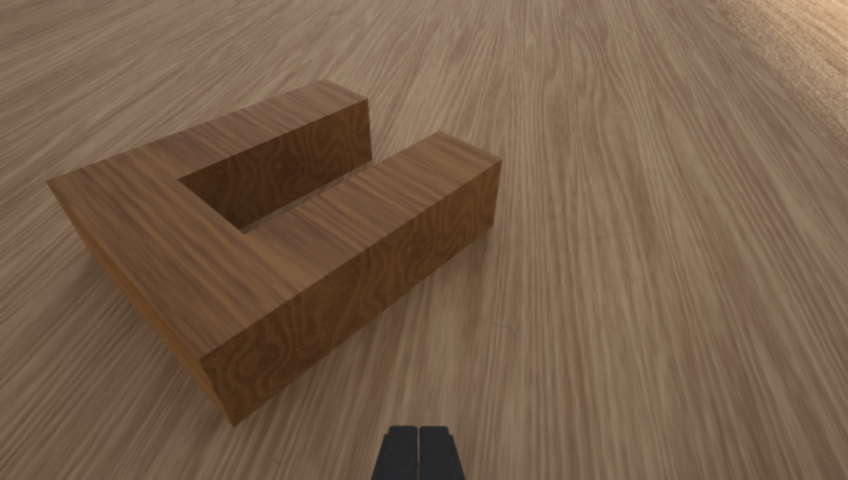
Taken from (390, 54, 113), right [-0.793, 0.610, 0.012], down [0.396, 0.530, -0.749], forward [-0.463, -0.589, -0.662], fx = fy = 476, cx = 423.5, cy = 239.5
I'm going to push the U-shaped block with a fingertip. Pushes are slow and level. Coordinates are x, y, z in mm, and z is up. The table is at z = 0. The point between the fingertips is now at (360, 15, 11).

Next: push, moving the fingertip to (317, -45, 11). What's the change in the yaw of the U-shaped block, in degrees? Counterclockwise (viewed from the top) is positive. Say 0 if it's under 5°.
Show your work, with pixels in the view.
The push goes from (418, 441) to (411, 226).
In the view, it goes mostly up.
The center of mass is at (276, 213). Projected to the push's height, it's at (278, 221).
The push's line passes right of the center of mass.
Pushing up, right of the center of mass, turns it counterclockwise.
Answer: 16

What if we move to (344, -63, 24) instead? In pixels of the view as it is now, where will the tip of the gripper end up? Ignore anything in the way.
(308, 196)

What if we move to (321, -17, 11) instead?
(458, 280)
